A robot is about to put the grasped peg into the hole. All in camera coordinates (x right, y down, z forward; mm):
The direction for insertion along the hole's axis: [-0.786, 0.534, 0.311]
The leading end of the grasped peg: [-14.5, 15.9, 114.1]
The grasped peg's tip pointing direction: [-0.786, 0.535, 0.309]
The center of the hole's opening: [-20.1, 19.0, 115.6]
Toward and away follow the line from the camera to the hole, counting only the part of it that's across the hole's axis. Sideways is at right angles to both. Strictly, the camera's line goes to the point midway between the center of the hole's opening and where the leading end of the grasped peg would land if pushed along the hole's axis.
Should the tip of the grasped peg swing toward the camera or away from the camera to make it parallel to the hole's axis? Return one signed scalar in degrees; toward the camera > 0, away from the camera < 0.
0

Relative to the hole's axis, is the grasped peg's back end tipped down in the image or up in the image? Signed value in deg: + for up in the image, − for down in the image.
0

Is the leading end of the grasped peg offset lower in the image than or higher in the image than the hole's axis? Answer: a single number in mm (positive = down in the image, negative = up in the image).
+0.5

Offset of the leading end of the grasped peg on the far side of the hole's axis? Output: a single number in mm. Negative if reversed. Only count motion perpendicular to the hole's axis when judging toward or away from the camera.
+0.5
